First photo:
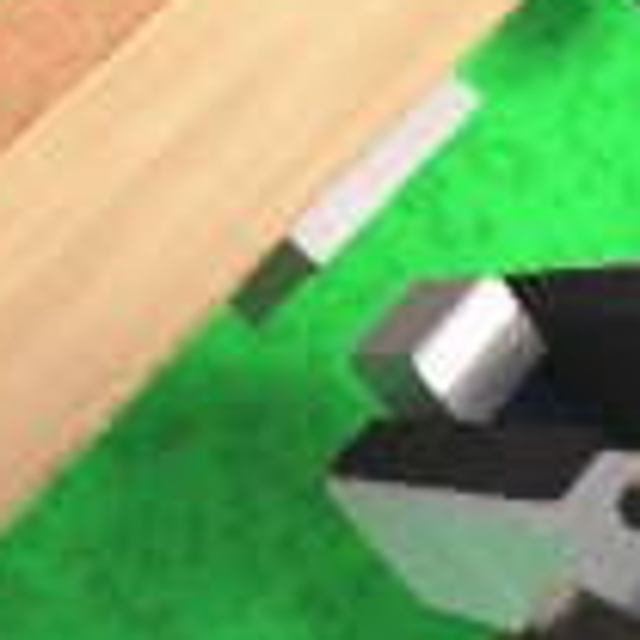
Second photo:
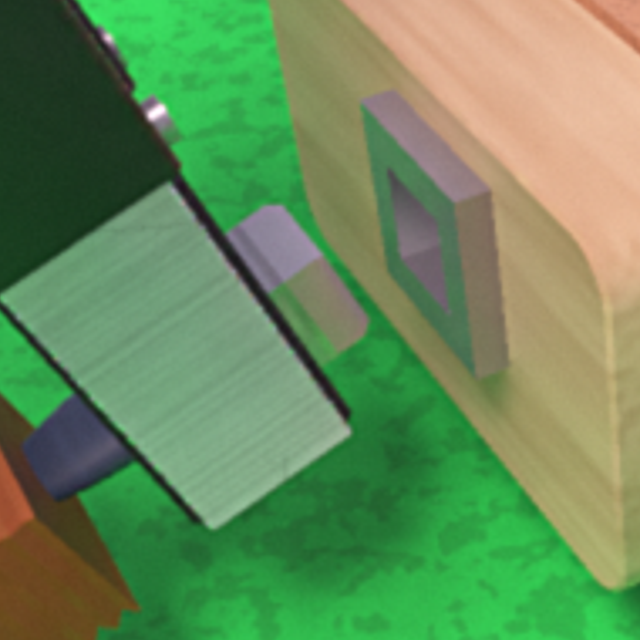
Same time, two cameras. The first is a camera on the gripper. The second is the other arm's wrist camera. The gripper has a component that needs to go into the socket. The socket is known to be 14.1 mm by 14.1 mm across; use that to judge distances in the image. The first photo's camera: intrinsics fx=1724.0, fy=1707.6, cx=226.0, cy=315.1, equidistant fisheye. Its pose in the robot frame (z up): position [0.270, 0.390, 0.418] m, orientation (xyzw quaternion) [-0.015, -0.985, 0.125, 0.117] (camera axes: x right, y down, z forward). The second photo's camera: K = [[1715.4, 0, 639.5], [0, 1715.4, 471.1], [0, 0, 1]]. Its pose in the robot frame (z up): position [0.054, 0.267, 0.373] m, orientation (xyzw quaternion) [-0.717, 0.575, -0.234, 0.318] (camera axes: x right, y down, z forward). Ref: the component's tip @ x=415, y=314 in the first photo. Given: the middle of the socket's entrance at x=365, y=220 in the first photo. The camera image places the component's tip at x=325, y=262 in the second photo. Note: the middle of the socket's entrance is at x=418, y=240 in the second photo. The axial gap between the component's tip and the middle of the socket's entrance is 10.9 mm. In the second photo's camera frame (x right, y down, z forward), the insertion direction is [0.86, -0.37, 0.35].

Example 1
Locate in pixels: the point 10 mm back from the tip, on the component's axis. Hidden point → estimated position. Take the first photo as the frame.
x=466, y=380
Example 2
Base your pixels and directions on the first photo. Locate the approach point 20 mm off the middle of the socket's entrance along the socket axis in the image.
x=498, y=348
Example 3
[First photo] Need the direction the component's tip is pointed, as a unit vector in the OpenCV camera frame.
[-0.61, -0.73, -0.32]
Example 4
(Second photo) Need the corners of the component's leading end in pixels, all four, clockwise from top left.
x=281, y=205, x=322, y=254, x=369, y=319, x=328, y=269
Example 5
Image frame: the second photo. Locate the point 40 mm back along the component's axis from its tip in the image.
x=54, y=463
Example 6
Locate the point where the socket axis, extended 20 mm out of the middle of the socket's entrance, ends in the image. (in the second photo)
x=264, y=295
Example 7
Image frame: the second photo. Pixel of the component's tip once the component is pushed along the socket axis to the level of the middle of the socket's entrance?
x=407, y=233
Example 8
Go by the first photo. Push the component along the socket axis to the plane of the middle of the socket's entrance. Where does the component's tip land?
x=341, y=244
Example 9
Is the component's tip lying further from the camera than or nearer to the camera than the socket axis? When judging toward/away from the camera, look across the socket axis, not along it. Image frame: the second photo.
further
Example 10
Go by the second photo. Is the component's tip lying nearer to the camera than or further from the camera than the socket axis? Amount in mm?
further, 3.4 mm
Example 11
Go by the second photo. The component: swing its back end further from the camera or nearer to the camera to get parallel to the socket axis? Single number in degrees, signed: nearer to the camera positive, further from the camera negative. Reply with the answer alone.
12
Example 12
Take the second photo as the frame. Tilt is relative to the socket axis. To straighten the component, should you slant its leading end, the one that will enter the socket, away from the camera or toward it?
away
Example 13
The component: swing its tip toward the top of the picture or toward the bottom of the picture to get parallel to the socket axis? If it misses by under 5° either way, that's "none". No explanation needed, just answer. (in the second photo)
down
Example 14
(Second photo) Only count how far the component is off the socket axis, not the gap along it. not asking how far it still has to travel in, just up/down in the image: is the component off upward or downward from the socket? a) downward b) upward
b
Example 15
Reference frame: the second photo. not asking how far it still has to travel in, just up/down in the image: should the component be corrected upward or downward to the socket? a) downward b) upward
a
